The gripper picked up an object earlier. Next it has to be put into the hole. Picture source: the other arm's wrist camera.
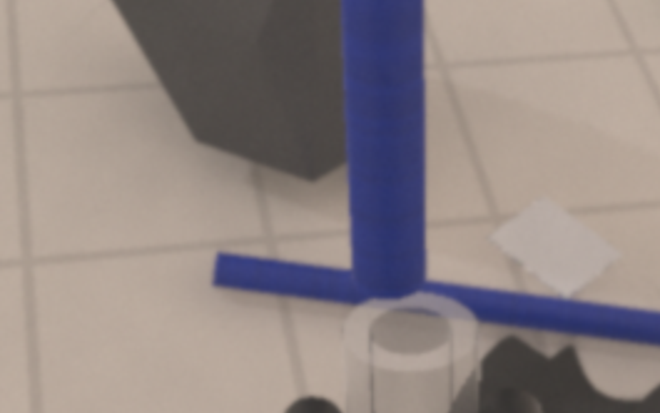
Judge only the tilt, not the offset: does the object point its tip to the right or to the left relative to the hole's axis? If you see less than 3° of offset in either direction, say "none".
none
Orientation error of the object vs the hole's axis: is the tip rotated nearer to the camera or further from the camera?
Further
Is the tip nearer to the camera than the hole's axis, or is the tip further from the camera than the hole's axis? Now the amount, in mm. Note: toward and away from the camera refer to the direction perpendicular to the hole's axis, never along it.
2 mm nearer
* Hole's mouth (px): (410, 330)
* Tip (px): (389, 277)
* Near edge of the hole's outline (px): (411, 354)
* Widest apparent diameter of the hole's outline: 83 px
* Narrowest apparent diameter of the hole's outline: 48 px
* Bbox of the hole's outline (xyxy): [368, 306, 451, 354]
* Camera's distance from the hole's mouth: 16.0 cm
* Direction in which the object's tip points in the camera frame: [0.03, 0.86, 0.51]
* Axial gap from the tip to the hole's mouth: 8 mm
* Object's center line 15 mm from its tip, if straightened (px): (385, 149)
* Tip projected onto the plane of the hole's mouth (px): (390, 341)
